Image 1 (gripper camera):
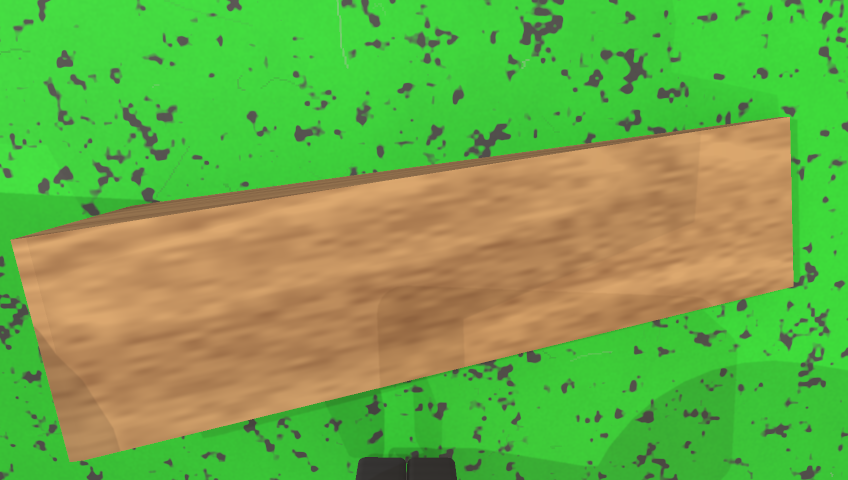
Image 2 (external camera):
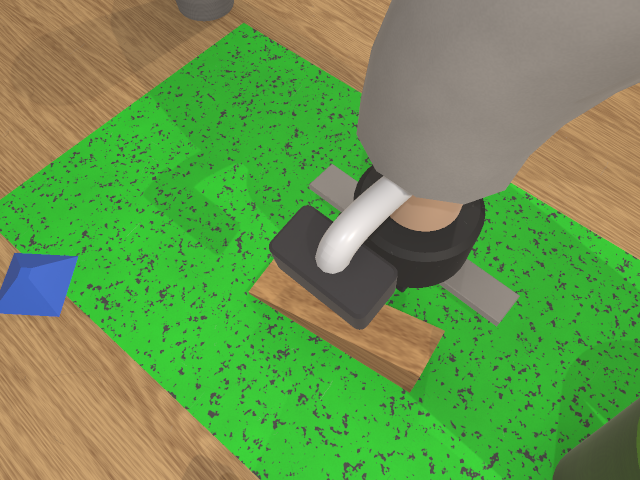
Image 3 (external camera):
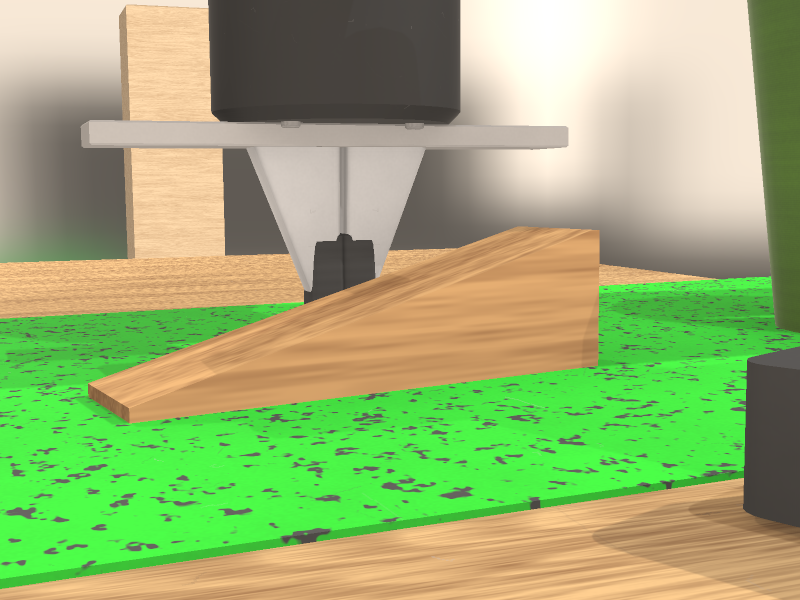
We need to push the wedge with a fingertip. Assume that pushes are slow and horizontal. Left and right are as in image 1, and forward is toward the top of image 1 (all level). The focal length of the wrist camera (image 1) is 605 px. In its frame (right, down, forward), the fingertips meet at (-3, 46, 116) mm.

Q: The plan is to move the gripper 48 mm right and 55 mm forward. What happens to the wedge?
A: It slides, and turns counterclockwise by about 20° (seen from above).
